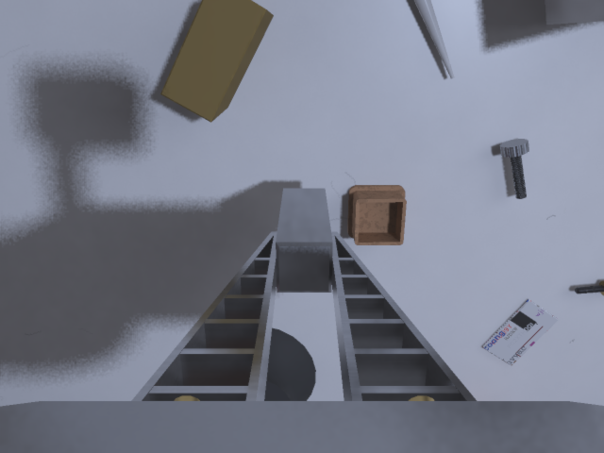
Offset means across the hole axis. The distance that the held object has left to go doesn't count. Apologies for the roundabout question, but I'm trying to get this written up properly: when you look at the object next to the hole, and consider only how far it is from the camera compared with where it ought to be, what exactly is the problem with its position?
It's too close to the camera
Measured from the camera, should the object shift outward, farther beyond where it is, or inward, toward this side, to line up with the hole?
Outward
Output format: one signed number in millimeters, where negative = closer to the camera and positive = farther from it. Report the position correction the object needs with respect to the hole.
19.5
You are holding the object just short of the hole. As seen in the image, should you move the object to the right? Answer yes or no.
Yes
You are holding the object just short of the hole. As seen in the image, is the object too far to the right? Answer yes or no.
No
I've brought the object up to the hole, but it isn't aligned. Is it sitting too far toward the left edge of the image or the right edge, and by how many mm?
The left edge, 31.6 mm
